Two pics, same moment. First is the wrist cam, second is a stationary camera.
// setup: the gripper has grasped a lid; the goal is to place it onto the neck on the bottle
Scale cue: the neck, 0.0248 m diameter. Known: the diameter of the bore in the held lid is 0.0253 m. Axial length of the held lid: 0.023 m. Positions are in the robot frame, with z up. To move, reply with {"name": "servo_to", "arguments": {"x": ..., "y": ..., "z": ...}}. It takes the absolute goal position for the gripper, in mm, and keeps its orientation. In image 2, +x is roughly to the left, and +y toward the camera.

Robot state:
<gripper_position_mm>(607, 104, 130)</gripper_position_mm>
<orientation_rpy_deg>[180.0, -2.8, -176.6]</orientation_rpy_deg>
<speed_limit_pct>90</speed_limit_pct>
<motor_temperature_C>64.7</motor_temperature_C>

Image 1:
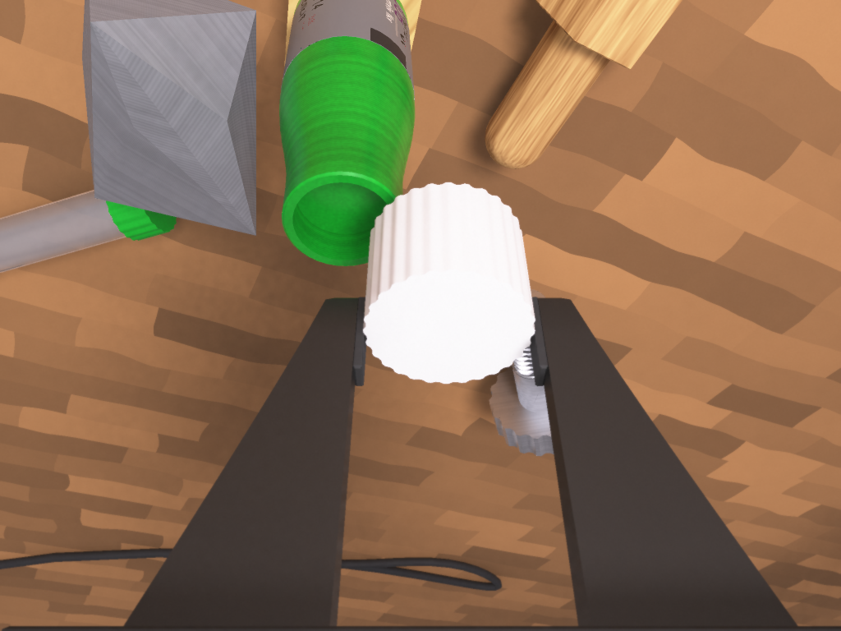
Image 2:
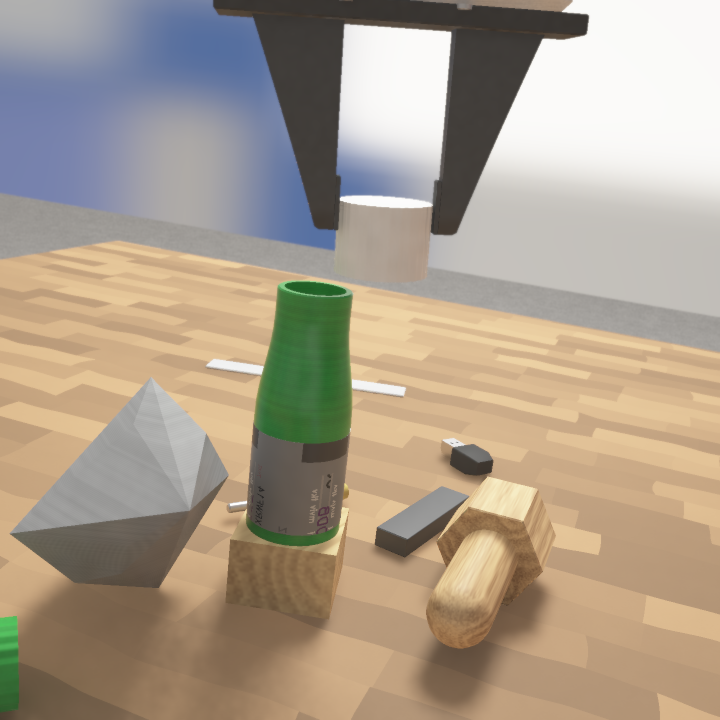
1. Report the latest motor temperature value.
64.7 C
